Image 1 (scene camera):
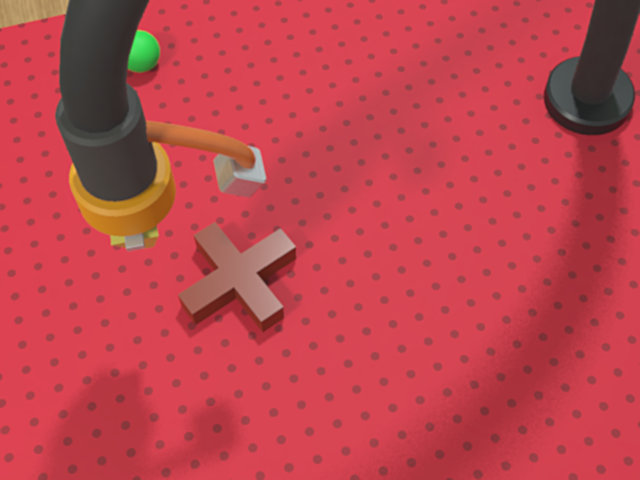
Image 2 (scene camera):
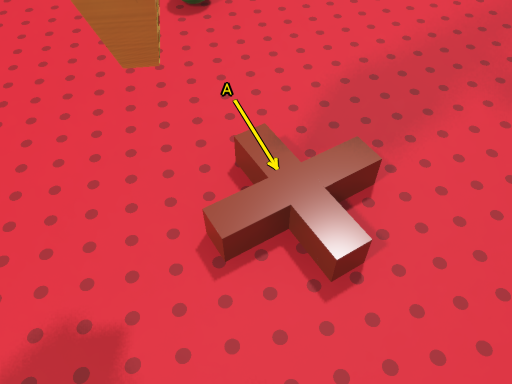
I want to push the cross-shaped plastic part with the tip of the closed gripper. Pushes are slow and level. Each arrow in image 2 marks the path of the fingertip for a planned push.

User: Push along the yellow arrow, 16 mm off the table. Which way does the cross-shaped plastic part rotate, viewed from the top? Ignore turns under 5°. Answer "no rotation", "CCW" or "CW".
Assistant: no rotation

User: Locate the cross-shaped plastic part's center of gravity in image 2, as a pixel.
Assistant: (295, 195)
